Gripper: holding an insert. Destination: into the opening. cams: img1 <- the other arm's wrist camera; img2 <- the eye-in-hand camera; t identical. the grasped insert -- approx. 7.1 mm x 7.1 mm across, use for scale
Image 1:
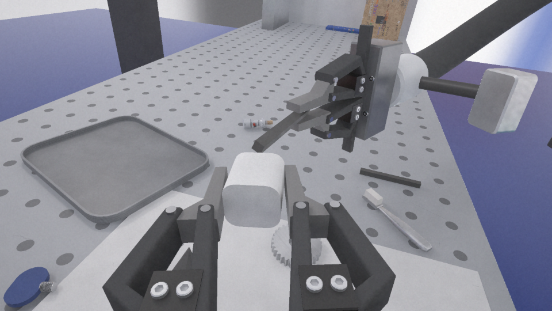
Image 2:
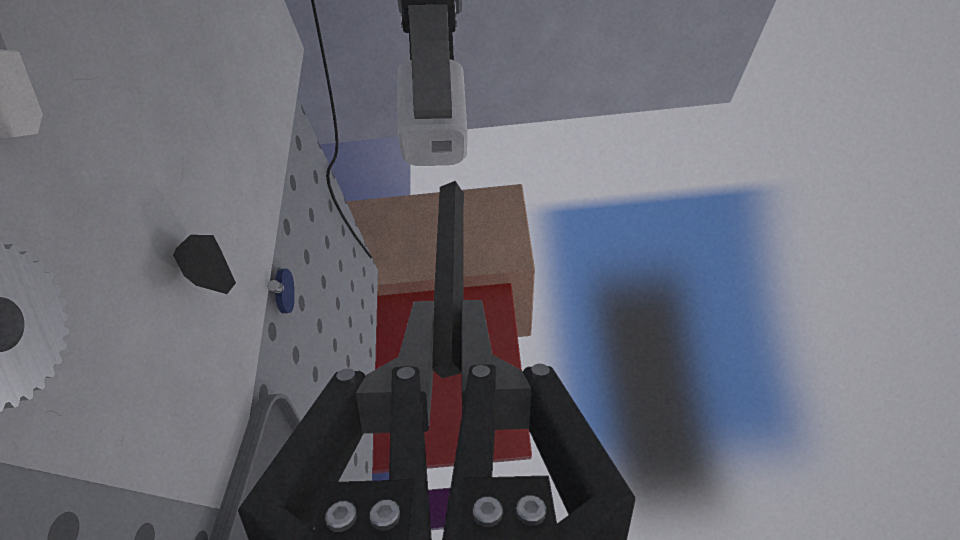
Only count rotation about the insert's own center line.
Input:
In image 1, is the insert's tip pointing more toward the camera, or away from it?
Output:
toward

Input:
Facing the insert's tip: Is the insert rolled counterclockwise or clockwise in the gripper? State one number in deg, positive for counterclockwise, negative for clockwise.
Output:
-26
